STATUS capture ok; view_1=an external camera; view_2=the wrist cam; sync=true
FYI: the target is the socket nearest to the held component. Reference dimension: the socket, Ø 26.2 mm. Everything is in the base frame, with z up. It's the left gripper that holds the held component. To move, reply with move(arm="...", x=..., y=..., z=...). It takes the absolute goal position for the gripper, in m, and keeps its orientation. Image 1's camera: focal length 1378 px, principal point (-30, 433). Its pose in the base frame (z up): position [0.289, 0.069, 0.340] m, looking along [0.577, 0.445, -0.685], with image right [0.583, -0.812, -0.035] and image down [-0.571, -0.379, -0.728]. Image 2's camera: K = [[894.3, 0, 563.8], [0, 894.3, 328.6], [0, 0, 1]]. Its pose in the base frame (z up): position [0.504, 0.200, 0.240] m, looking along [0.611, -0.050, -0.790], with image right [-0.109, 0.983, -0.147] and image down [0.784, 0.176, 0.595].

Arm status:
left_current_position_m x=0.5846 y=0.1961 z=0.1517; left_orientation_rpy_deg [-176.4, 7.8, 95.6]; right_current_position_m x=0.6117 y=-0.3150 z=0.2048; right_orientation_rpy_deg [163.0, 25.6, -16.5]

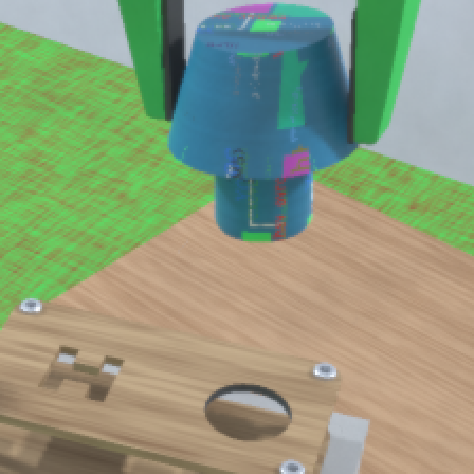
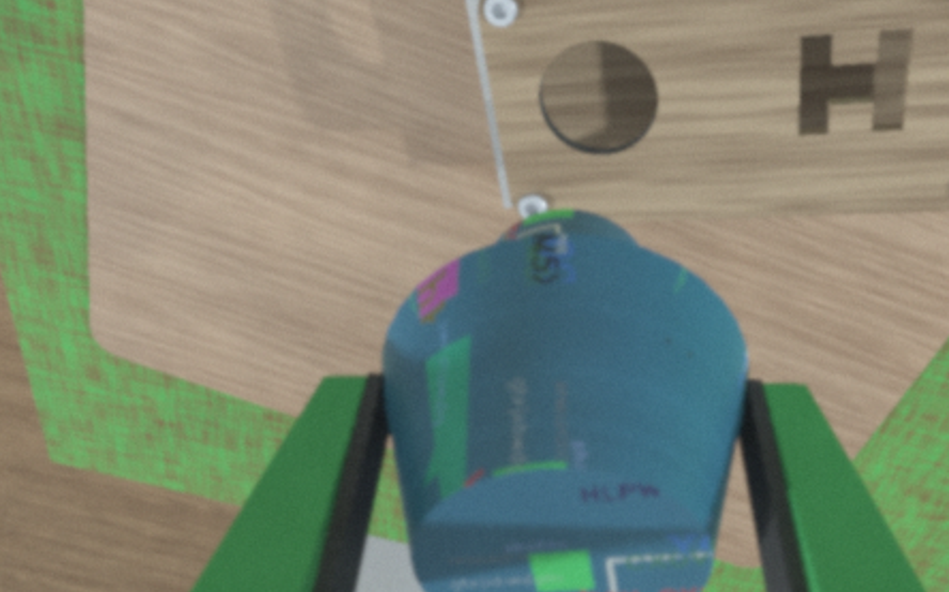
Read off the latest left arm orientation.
[-176.4, 7.8, 95.6]
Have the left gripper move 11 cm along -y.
move(arm="left", x=0.5846, y=0.0861, z=0.1517)
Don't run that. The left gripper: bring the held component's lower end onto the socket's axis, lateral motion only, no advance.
move(arm="left", x=0.5849, y=0.1930, z=0.1517)
